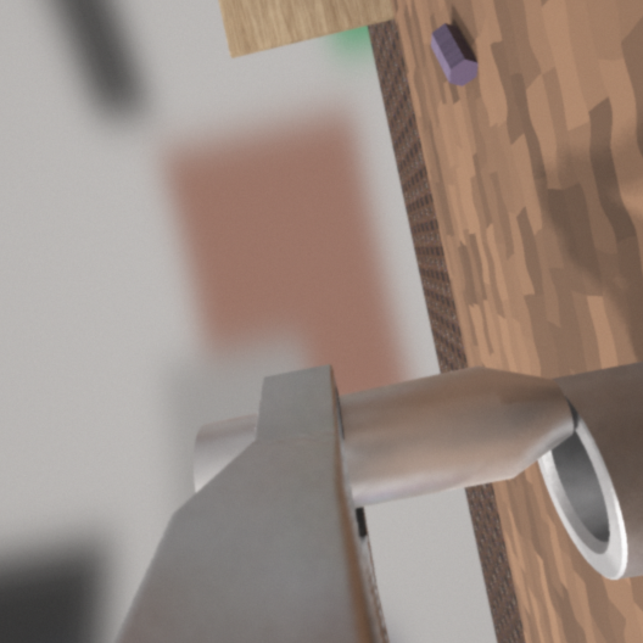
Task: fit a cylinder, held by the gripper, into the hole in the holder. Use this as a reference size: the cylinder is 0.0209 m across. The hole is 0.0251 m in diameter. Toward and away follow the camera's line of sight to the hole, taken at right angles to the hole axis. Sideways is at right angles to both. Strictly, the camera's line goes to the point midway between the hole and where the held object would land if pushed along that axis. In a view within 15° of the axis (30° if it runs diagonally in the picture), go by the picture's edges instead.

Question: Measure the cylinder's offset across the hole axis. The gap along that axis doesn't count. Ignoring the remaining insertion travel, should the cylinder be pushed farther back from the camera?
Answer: Yes.
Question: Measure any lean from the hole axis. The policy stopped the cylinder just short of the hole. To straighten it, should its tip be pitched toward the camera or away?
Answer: Its tip should be pitched away from the camera.
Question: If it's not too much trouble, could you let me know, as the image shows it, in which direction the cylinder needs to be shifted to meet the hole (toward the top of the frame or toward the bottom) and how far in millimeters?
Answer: Toward the bottom of the frame, 12.0 mm
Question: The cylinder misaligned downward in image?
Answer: No
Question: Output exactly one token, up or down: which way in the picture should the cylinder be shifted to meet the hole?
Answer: down
